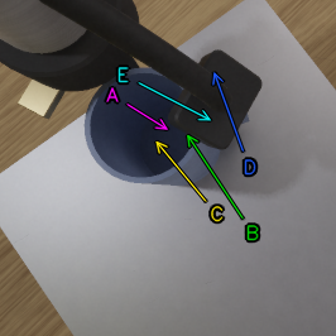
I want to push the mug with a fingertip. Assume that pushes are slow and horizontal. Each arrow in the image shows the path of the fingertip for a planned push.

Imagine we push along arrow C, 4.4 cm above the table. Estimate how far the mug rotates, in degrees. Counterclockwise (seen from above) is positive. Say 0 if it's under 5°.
-24
